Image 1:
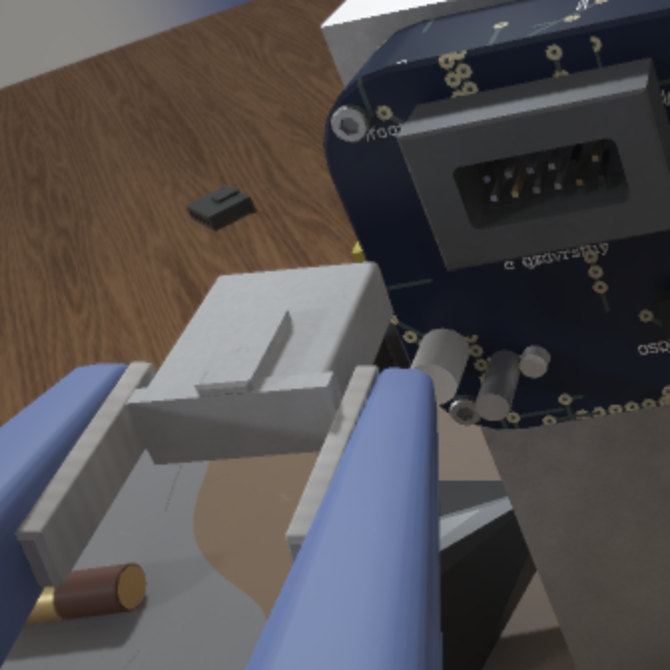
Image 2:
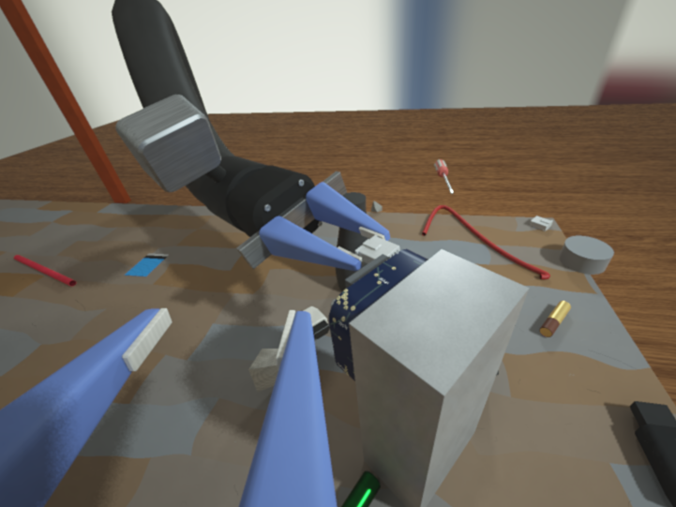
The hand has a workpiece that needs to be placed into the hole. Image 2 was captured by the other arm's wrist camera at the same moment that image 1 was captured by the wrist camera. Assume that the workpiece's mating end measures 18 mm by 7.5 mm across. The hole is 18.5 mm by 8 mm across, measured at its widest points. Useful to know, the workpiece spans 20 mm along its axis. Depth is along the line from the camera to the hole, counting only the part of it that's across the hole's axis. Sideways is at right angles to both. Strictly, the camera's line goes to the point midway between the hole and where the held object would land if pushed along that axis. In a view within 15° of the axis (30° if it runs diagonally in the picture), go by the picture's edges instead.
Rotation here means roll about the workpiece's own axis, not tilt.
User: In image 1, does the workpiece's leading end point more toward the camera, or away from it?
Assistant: Away
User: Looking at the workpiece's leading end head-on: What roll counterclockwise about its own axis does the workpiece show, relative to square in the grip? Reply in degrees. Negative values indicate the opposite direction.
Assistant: -7.5
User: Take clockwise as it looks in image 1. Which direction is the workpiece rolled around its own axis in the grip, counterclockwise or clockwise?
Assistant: Counterclockwise
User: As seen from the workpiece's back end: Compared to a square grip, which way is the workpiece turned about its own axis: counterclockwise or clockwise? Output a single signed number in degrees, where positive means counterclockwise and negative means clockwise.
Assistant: 7.5
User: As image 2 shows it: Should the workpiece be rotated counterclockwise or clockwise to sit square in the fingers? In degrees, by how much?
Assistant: Counterclockwise, 7.5°
